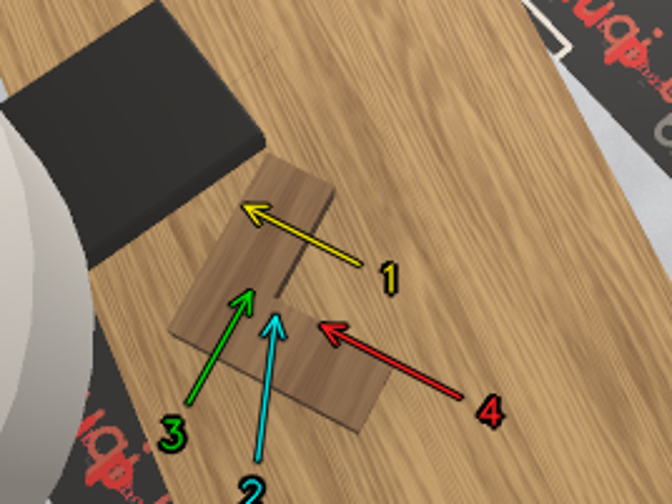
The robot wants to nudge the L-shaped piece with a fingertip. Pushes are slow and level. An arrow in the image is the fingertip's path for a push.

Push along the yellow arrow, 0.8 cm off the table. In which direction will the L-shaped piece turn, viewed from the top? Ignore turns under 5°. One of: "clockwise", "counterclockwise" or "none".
counterclockwise
